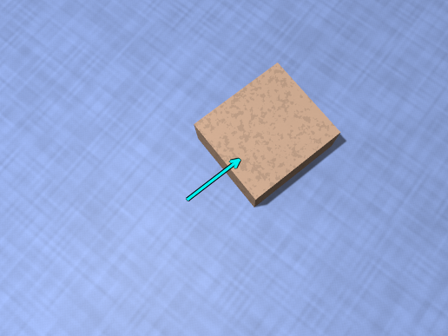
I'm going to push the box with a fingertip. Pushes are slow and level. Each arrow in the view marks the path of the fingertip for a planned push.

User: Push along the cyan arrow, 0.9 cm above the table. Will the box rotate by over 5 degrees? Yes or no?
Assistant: No
